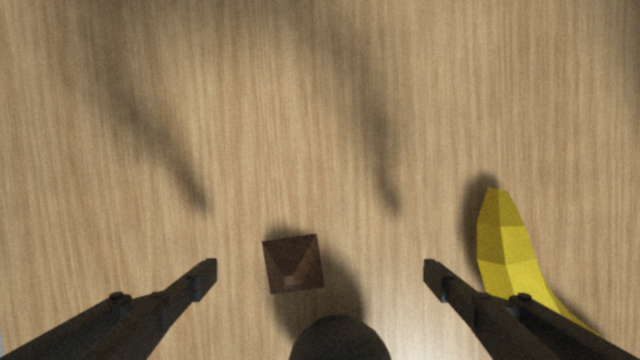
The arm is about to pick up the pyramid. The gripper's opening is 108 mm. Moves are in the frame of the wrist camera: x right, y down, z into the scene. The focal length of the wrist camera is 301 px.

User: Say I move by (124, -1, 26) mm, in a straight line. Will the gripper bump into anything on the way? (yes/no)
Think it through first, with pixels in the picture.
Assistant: Path of the gripper's tip: (320, 269) to (522, 256)
Height above the table: 30 mm to 4 mm
After 34 mm, a finger hits the banana at (495, 263).
Answer: yes

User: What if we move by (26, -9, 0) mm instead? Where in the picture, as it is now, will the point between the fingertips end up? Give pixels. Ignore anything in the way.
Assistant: (369, 252)

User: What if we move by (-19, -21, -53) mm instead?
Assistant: (265, 253)

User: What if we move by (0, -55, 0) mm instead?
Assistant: (320, 164)

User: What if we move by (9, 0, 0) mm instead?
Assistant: (337, 269)
